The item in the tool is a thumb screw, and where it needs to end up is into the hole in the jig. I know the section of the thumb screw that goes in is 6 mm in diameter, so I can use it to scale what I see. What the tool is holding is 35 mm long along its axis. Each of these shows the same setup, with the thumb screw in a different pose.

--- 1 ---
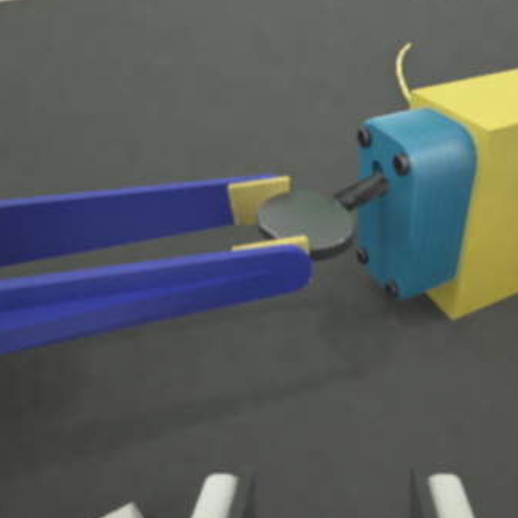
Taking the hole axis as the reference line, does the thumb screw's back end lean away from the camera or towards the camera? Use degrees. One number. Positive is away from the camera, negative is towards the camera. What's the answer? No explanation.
-12

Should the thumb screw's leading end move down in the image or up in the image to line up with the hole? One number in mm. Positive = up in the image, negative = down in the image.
+3.0

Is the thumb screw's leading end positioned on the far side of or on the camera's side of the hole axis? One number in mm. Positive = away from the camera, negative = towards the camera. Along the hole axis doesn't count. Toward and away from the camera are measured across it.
-2.2
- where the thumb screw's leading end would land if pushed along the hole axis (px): (384, 181)

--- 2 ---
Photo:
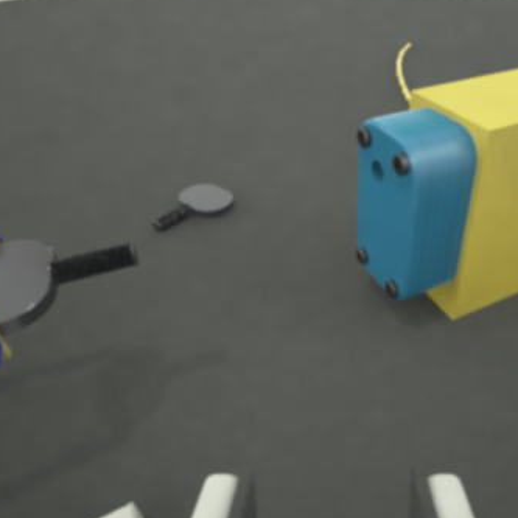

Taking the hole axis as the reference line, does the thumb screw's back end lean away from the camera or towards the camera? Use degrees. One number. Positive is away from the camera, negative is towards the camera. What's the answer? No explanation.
+3

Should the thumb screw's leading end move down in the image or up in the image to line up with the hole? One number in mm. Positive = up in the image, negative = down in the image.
+3.7

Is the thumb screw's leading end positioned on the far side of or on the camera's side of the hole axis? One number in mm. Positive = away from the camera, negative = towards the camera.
+2.9
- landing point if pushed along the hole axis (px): (376, 186)

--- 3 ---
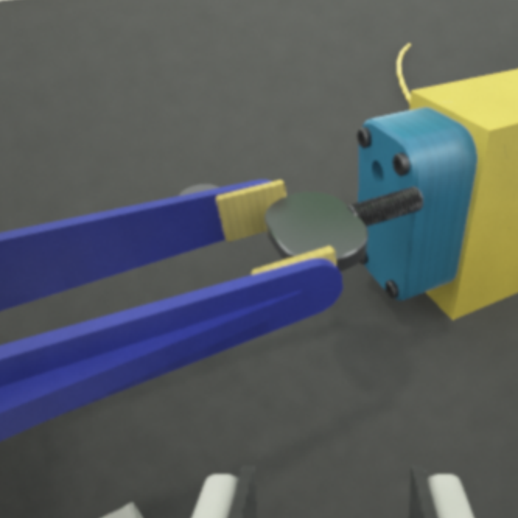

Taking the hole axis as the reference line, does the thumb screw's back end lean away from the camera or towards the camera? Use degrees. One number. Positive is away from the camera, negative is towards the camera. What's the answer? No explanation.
0

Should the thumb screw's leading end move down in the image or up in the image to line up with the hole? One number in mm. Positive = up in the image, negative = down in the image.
+9.1

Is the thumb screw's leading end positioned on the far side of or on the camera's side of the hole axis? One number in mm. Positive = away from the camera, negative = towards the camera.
-18.7
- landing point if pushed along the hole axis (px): (422, 196)

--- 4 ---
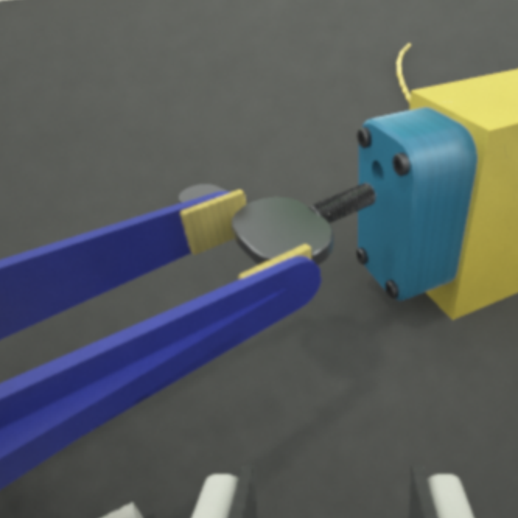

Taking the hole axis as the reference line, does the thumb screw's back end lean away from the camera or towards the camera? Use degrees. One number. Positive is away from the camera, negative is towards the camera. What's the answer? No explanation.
-9

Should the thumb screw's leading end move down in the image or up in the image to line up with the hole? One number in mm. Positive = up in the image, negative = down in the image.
+4.8

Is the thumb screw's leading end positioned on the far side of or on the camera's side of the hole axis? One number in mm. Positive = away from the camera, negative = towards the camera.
-6.5
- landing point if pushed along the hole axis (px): (393, 186)

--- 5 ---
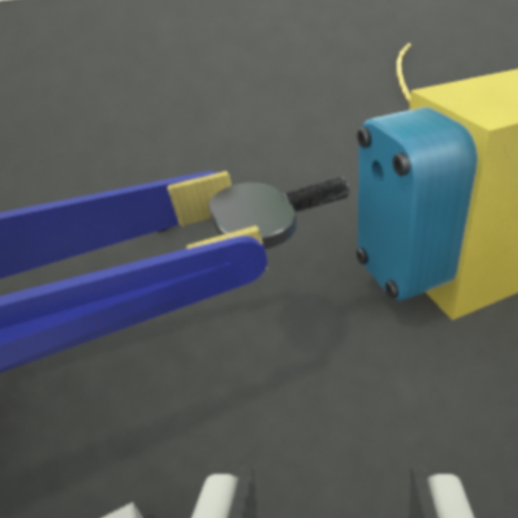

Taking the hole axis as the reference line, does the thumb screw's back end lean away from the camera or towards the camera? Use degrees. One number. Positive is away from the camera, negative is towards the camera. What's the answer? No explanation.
-1

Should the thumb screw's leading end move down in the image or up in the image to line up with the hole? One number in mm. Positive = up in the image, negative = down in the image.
+1.7

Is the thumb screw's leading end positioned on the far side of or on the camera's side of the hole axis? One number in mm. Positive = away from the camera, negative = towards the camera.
+1.6
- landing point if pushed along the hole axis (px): (376, 178)

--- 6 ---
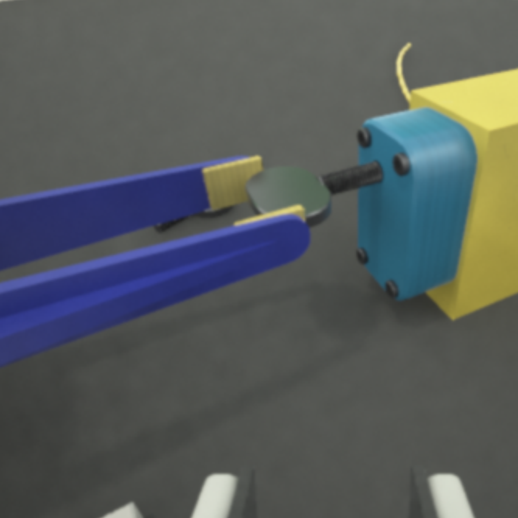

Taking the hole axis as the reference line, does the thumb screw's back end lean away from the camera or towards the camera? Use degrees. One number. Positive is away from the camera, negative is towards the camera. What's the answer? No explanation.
0

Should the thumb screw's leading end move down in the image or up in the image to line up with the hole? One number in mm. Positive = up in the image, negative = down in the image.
0.0

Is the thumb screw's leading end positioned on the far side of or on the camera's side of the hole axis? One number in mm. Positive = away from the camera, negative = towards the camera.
0.0
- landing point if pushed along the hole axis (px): (377, 171)

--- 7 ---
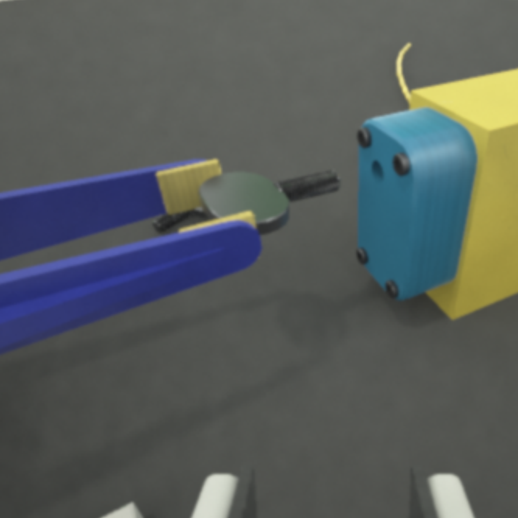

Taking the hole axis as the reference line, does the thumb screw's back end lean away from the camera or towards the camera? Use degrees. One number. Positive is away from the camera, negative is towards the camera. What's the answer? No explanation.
-7

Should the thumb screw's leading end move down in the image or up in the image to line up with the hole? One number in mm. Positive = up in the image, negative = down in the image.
-0.6

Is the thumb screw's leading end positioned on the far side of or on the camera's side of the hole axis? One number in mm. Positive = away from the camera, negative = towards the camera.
+3.5
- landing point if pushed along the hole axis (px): (371, 171)

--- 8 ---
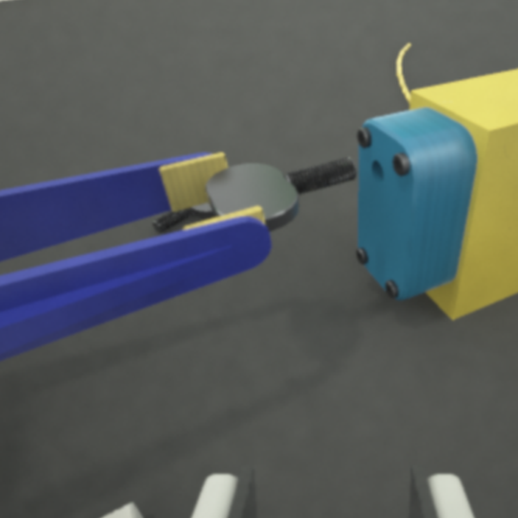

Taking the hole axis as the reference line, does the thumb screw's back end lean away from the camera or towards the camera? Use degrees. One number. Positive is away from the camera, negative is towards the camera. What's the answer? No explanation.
+1

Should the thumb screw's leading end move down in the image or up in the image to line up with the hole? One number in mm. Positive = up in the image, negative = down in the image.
-2.6

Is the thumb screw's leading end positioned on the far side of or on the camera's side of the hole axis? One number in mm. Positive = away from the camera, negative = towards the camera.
-6.7
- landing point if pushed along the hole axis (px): (387, 159)
